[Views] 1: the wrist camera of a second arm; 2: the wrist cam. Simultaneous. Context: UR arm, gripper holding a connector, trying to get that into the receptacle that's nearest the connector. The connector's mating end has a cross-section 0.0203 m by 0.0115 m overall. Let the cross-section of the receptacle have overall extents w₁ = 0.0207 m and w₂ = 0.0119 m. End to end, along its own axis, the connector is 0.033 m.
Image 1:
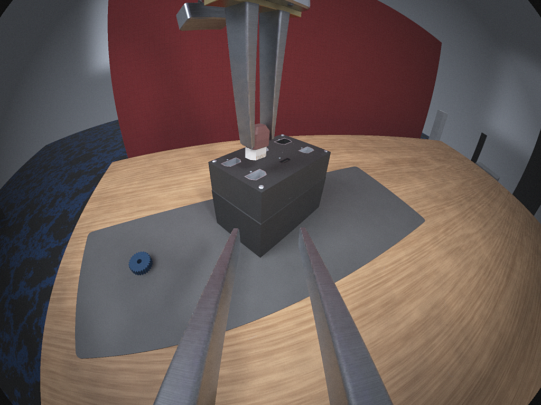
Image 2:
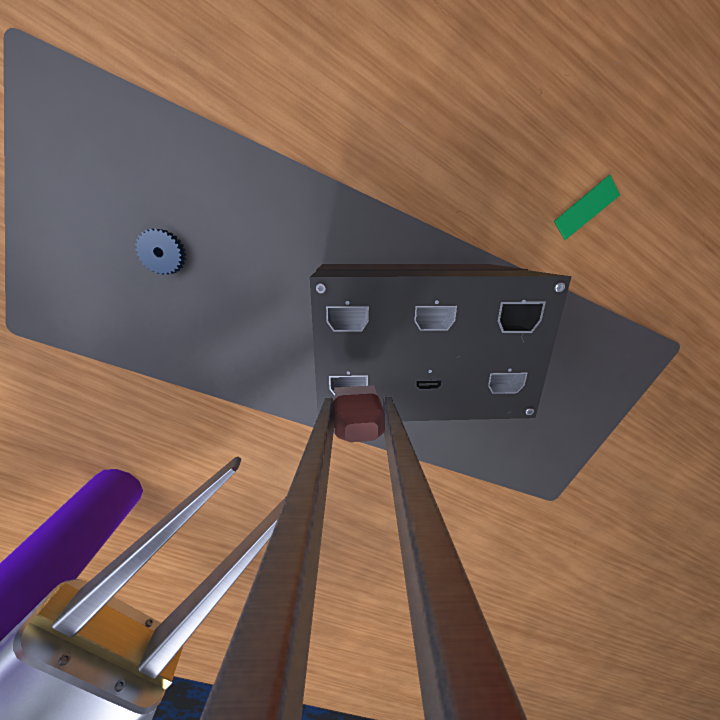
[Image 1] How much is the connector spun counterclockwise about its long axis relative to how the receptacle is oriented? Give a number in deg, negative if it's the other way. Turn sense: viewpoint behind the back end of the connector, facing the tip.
1

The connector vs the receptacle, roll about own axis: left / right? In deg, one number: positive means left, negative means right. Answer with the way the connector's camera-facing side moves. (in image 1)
-1

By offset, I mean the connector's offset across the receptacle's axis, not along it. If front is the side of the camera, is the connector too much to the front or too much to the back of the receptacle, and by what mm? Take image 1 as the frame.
Too much to the back, 4.5 mm.

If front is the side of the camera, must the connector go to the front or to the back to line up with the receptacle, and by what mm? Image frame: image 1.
To the front, 4.5 mm.

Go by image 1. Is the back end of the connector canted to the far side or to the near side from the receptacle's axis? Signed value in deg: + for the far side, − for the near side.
3

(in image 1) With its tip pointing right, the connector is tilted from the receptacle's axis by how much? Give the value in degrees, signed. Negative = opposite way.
-2

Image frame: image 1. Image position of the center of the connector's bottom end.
[256, 156]

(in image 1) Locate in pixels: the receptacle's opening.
[256, 174]

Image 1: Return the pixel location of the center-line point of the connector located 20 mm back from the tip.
[257, 137]

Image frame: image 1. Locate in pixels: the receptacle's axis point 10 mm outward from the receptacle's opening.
[256, 166]

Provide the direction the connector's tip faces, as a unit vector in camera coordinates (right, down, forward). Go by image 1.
[-0.08, 0.81, 0.58]

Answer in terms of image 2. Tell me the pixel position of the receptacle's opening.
[348, 386]

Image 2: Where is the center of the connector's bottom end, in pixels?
[354, 396]

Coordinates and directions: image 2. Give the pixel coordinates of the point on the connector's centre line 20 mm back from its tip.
[358, 416]

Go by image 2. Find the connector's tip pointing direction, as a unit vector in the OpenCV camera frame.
[-0.11, -0.35, 0.93]

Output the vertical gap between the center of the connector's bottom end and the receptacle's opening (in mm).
18.5

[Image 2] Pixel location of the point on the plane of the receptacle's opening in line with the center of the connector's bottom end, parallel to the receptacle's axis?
[353, 380]

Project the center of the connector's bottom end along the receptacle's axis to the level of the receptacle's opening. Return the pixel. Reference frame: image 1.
[256, 172]

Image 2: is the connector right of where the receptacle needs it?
yes

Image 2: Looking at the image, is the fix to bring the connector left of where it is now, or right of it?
The fix is to bring it left.

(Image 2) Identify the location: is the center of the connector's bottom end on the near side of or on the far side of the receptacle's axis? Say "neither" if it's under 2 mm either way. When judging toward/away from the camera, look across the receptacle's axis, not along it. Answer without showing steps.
Near side

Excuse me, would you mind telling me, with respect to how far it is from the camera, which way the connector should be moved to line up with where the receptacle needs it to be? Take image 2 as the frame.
Farther from the camera
